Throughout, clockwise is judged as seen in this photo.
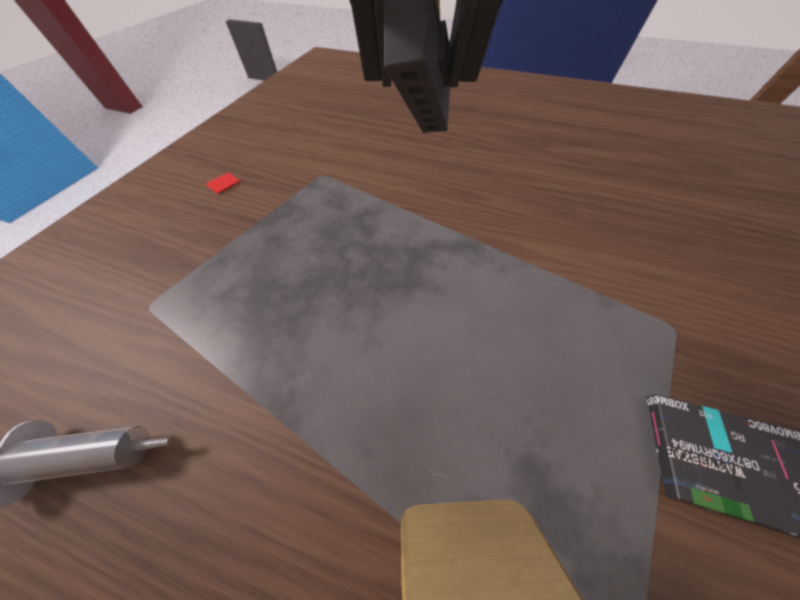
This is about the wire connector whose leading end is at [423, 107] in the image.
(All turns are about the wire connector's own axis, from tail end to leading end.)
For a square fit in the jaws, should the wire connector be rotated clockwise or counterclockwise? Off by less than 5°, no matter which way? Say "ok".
clockwise

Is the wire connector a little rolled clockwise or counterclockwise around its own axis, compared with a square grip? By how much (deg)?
15° counterclockwise

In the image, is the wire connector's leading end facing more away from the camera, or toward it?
toward
